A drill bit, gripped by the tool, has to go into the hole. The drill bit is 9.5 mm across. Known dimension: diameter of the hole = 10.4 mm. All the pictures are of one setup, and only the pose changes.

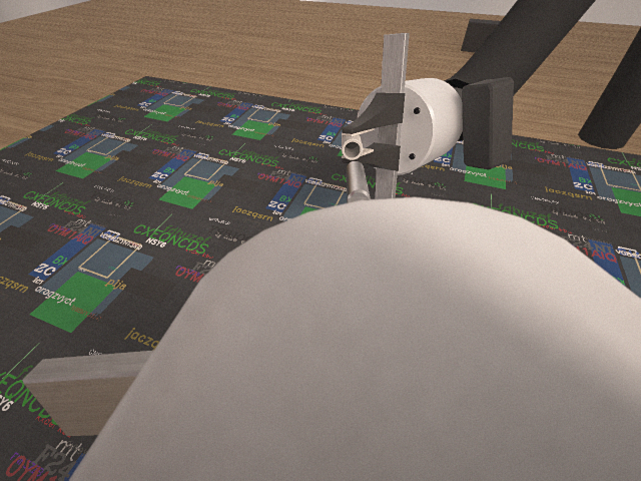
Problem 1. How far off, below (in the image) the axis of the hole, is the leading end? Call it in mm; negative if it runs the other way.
0.0
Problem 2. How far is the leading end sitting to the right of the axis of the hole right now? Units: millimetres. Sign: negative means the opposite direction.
0.0

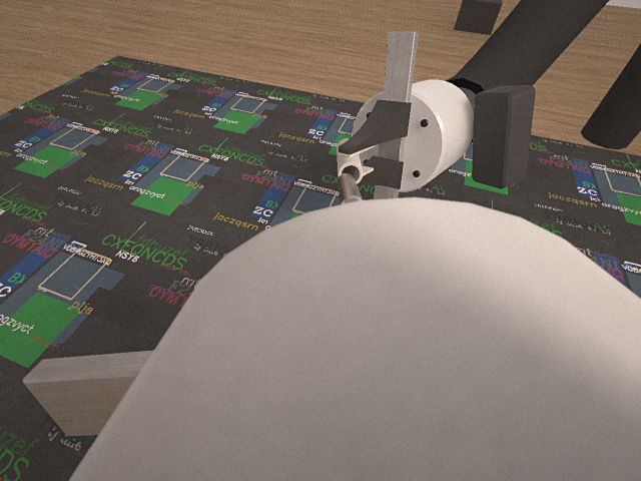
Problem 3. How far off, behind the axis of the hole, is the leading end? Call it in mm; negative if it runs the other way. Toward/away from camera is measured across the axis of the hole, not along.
1.3
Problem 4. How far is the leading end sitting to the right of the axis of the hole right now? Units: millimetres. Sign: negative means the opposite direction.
-3.0

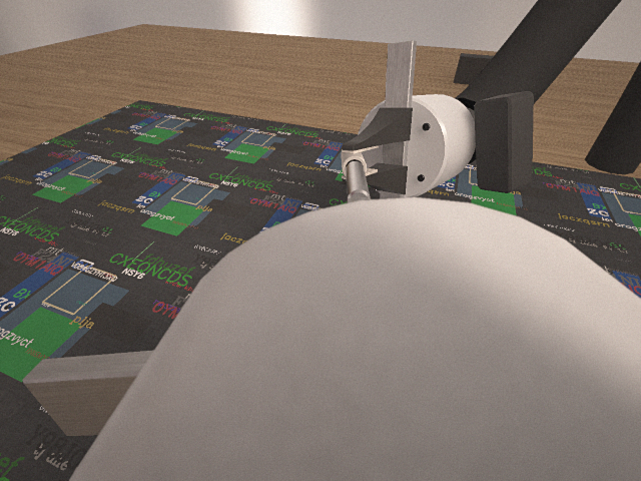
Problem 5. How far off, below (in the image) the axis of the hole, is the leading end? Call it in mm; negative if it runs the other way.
-1.4
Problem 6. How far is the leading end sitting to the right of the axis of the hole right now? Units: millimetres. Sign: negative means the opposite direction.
-0.3

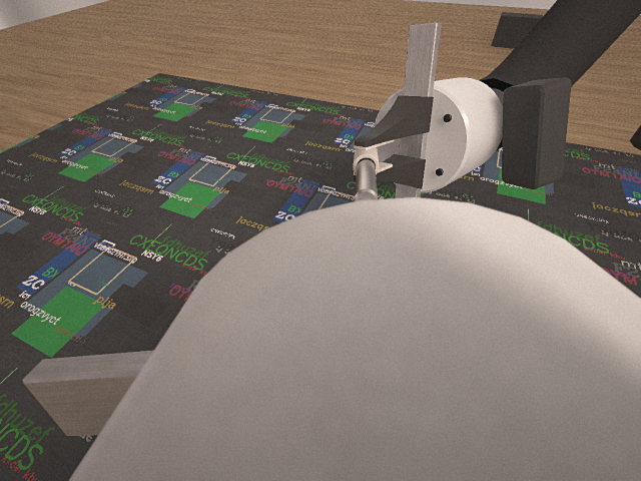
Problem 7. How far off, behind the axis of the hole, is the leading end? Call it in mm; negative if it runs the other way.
0.0
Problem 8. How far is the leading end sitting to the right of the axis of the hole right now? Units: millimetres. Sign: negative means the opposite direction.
0.0

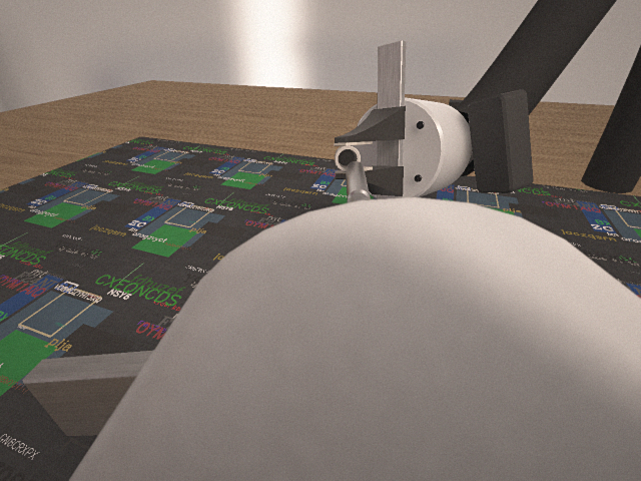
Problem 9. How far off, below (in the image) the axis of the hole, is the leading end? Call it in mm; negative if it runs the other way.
5.3
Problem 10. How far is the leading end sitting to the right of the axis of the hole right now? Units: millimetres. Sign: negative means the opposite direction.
3.9
